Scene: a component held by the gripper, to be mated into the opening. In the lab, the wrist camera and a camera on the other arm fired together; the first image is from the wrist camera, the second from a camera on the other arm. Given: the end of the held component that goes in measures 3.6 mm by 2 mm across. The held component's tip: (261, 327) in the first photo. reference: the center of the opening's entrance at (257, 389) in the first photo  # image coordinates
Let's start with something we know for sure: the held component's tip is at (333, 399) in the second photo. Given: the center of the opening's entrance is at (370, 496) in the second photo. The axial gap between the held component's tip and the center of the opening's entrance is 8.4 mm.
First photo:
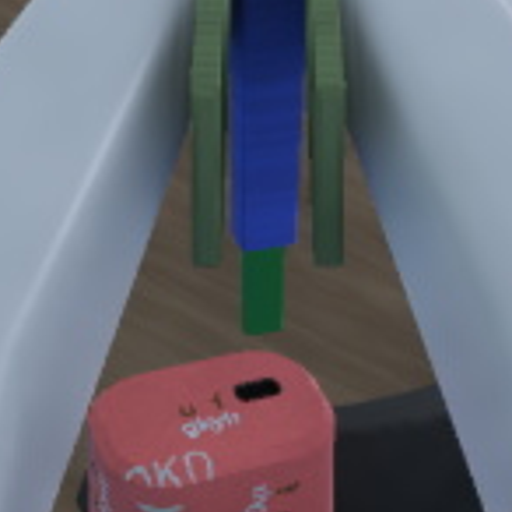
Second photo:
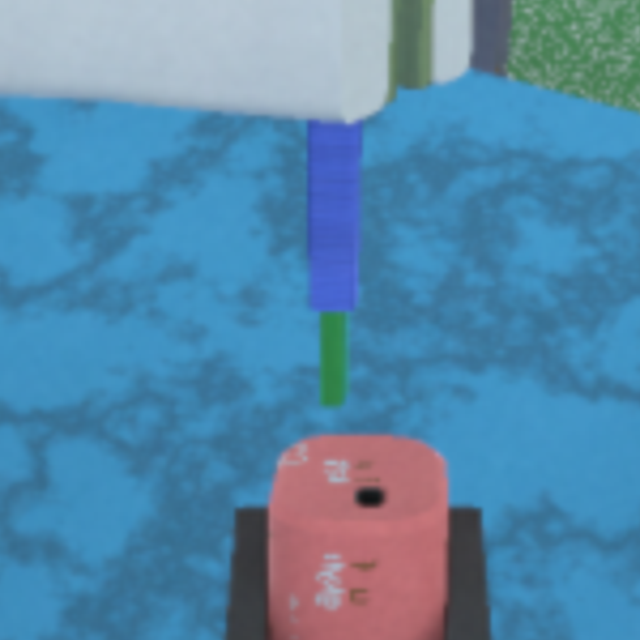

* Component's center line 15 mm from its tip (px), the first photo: (265, 166)
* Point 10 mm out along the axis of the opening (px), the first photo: (258, 287)
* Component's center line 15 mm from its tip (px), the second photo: (334, 226)
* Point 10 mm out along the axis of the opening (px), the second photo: (372, 386)
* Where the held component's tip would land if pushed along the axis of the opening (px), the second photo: (332, 491)
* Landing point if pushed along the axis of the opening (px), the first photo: (260, 414)

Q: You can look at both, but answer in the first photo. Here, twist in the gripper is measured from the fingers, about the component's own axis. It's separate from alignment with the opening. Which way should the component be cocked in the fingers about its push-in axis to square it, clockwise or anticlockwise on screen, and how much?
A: clockwise, 18°

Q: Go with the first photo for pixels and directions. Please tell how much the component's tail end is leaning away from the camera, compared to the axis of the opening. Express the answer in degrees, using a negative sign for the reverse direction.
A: 0

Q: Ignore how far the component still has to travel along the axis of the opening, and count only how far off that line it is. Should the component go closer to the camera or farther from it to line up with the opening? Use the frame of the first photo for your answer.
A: Farther

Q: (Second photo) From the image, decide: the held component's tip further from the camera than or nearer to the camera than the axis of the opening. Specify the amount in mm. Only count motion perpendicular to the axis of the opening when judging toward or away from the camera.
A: 1.0 mm further

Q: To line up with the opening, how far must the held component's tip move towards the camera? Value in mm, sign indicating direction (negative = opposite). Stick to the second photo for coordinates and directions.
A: 1.0
